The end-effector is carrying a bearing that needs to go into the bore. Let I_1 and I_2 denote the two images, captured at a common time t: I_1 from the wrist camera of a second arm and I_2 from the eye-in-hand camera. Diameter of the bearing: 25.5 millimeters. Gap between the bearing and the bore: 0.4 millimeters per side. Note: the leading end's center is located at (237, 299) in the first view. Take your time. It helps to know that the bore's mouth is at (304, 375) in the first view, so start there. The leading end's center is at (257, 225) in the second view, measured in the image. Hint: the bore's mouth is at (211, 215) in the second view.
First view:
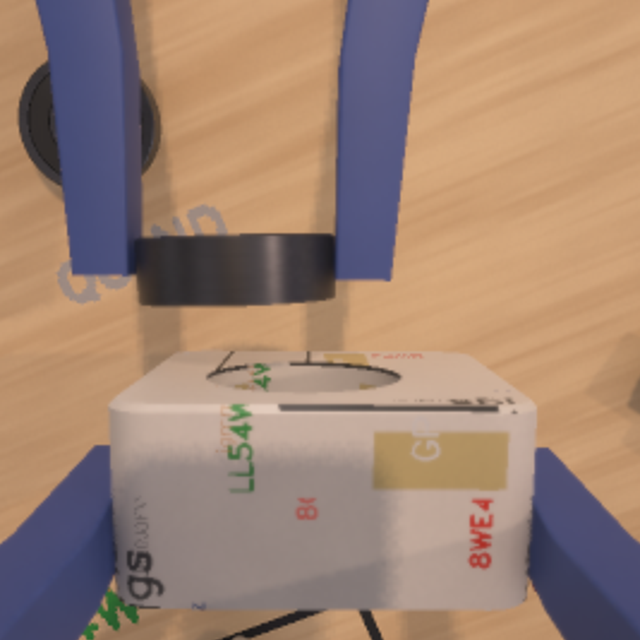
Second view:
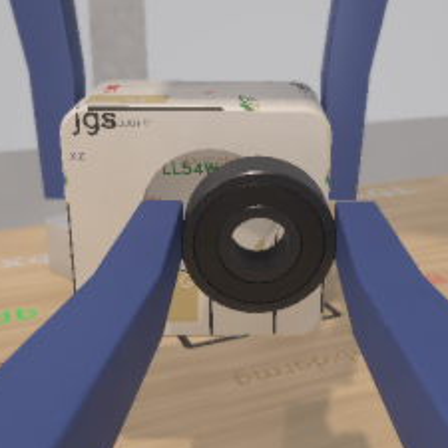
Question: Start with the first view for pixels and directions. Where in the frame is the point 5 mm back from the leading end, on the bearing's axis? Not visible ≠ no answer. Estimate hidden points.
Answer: (236, 260)
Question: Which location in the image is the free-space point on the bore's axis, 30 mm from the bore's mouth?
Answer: (304, 146)
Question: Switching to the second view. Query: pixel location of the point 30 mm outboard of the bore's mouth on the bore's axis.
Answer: (199, 294)
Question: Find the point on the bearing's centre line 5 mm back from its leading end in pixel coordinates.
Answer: (258, 237)
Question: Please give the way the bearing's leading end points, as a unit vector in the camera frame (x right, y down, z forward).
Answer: [-0.06, -0.29, 0.95]
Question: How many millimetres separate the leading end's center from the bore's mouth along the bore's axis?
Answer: 10.4 mm
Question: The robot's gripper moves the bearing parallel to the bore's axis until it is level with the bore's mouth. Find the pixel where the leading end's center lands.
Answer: (256, 203)
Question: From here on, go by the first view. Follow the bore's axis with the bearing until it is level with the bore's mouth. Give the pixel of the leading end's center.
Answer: (238, 378)
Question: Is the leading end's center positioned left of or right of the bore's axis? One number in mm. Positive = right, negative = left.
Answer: -8.8
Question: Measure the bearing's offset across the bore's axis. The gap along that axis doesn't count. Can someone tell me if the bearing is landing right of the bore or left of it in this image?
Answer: It's landing left of it.
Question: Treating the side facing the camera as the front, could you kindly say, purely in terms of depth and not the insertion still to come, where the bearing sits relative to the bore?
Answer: In front of it
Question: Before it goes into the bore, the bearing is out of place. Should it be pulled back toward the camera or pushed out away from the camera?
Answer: Pushed out
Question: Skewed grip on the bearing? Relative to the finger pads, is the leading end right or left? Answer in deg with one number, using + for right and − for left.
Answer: 2.5
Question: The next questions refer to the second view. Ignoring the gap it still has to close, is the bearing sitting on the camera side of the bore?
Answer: Yes
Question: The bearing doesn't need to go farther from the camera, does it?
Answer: Yes, it does.
